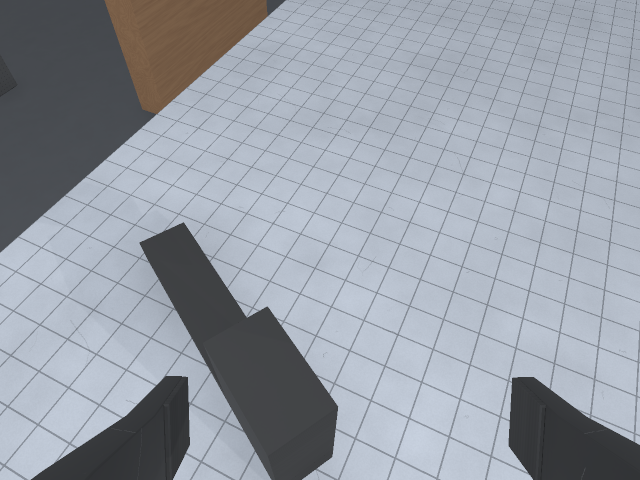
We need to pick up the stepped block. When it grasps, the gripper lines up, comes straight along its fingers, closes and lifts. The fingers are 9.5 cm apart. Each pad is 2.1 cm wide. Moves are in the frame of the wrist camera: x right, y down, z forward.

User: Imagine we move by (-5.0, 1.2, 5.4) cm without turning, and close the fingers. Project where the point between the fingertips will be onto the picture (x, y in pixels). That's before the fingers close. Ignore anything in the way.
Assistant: (220, 393)

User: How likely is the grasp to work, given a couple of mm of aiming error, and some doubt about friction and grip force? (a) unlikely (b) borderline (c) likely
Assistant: b
